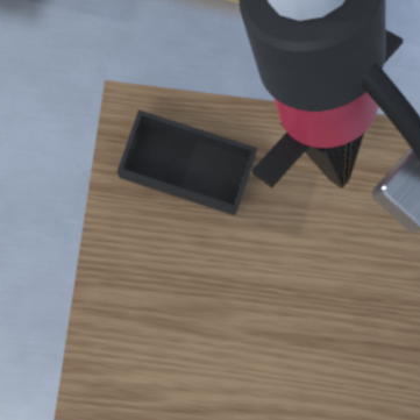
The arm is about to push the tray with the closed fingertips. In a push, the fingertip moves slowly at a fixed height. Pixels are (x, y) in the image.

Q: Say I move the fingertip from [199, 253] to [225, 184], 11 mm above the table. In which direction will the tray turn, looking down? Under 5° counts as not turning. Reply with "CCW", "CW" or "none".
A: CCW
